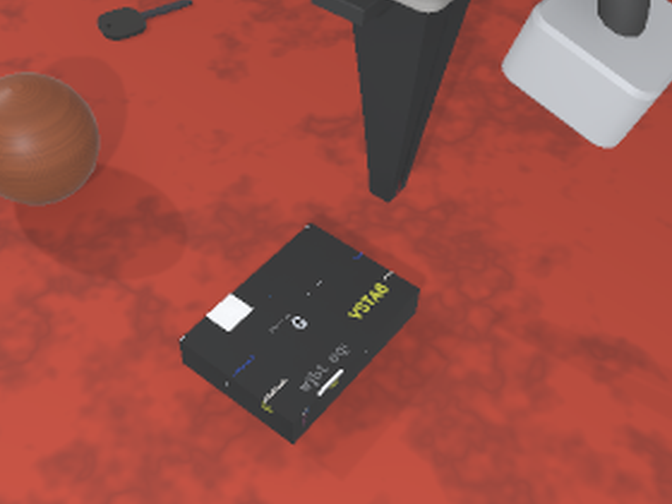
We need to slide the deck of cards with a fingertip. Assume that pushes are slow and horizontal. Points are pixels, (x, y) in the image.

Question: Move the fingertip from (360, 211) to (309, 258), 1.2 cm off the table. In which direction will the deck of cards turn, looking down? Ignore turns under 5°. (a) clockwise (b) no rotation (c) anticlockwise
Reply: c
